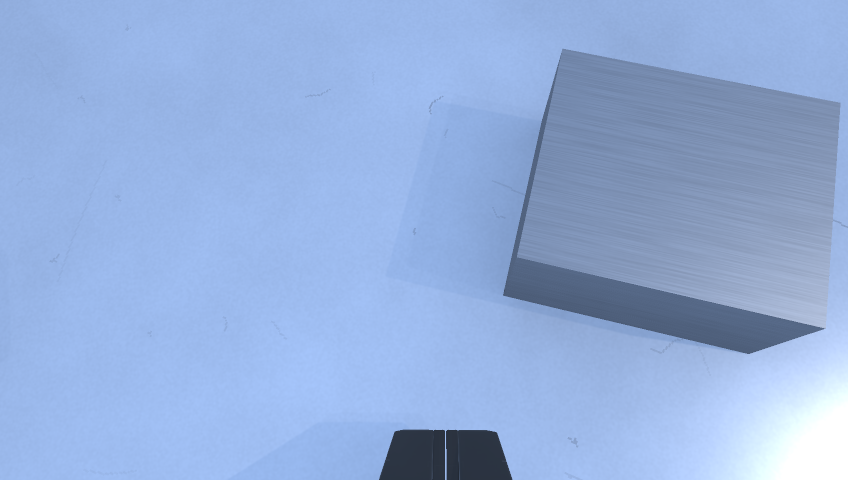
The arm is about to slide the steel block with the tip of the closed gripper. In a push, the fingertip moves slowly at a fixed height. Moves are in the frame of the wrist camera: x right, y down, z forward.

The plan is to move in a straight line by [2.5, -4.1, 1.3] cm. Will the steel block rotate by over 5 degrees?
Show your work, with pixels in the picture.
The push goes from [445, 436] to [571, 211].
In the picture, it goes mostly up.
The center of mass is at [658, 206]. Projected to the push's height, it's at [663, 201].
The push's line passes left of the center of mass.
Pushing up, left of the center of mass, turns it clockwise.
Answer: Yes
